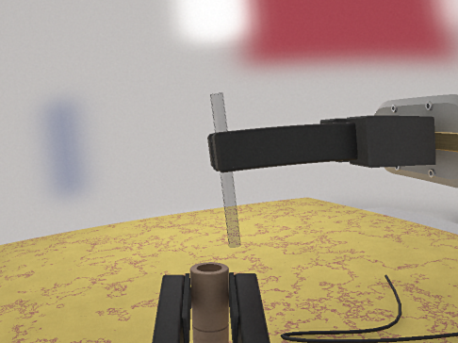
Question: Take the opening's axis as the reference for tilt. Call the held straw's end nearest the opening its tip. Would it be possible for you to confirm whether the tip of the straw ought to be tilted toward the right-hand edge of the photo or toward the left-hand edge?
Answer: It ought to be tilted toward the left-hand edge.
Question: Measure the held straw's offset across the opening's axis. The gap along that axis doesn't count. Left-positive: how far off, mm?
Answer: -13.0 mm
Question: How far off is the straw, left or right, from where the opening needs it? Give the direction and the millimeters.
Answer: 13.0 mm right
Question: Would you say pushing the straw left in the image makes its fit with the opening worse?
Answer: No
